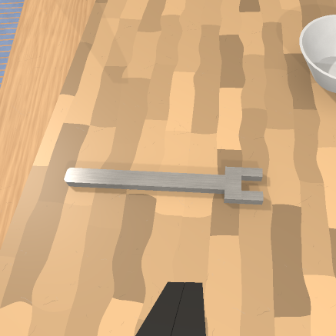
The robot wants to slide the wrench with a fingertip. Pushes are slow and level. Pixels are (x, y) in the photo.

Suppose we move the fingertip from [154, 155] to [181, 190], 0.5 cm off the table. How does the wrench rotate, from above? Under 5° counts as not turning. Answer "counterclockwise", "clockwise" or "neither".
neither
